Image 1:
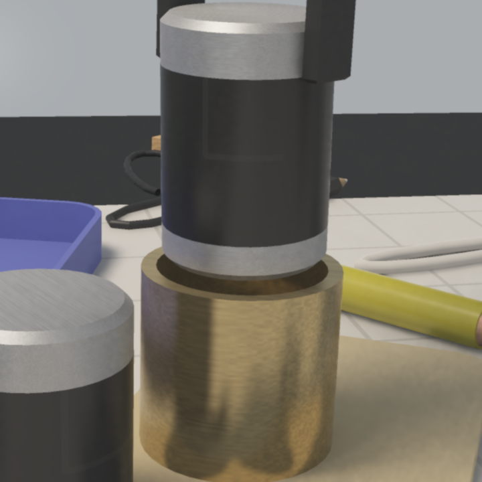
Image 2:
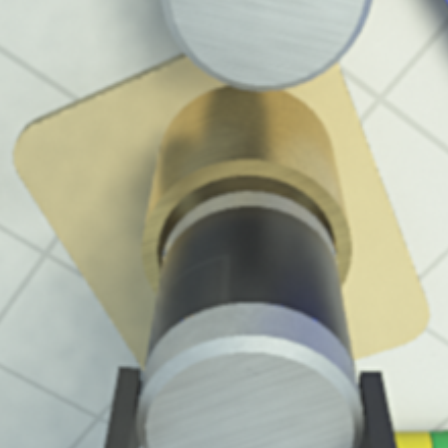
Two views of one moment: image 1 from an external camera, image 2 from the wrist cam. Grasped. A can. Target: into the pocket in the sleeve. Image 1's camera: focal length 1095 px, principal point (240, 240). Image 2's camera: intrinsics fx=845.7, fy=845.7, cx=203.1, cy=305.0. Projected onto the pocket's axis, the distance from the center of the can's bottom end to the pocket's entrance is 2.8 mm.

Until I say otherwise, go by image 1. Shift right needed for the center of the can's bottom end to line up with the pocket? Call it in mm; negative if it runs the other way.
0
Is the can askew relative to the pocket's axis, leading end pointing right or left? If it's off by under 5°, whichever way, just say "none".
none
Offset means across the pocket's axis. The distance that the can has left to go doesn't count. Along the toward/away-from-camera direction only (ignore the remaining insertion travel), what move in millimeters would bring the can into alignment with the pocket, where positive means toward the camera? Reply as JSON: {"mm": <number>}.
{"mm": 1}
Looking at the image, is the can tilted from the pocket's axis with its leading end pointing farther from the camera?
Yes
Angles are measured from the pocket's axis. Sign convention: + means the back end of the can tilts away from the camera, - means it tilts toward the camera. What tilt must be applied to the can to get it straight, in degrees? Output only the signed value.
+2
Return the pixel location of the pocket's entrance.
(242, 265)
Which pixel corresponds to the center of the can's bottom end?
(244, 253)
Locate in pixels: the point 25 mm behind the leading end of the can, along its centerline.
(245, 159)
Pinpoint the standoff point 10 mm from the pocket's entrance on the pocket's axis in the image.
(243, 228)
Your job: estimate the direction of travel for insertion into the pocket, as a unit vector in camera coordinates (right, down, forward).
[-0.04, 0.95, 0.30]
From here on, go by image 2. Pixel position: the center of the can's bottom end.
(248, 266)
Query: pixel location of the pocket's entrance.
(246, 255)
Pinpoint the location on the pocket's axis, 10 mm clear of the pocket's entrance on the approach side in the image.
(246, 278)
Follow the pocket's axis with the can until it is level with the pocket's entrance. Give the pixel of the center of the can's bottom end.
(248, 260)
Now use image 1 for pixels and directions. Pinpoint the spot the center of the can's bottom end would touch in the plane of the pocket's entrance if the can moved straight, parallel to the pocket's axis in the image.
(243, 264)
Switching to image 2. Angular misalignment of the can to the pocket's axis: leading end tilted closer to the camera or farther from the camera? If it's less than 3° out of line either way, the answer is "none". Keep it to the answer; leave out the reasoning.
none
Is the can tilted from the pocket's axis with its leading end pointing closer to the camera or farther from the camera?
Farther
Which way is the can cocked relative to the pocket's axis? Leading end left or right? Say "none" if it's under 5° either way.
none
